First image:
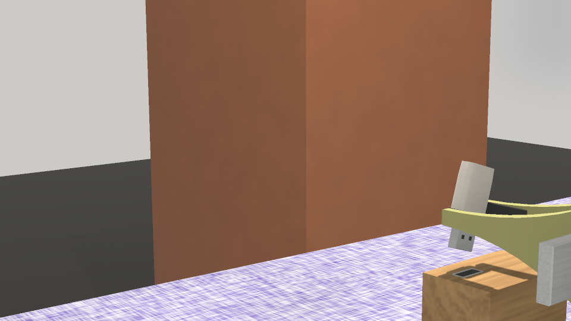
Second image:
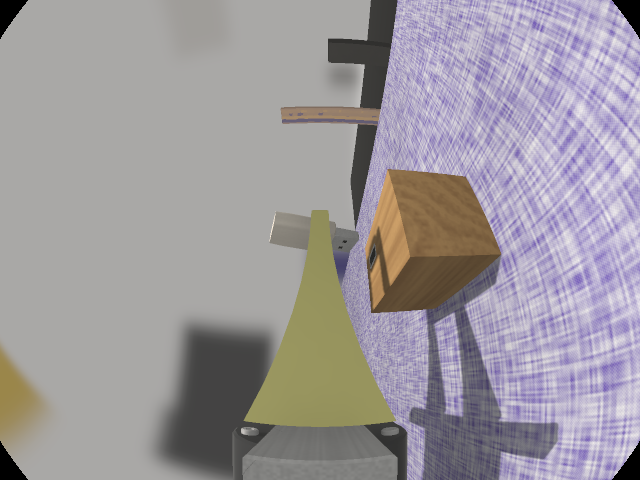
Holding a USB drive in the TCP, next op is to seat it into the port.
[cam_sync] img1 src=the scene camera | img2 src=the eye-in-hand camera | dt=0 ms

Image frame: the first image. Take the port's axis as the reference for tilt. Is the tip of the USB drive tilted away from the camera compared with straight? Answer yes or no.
no

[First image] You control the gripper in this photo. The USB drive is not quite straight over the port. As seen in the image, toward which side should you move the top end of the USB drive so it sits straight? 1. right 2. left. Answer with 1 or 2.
2

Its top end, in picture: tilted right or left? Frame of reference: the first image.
right

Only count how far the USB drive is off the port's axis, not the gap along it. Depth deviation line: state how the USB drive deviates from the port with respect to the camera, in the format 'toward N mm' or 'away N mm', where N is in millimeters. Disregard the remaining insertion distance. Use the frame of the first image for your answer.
away 6 mm

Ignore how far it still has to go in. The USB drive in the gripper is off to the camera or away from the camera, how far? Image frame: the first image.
Away from the camera, 6 mm.

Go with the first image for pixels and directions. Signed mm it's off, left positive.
4 mm

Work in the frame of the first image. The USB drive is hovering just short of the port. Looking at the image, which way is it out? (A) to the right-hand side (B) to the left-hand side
B

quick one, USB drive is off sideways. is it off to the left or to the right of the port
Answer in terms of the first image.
to the left
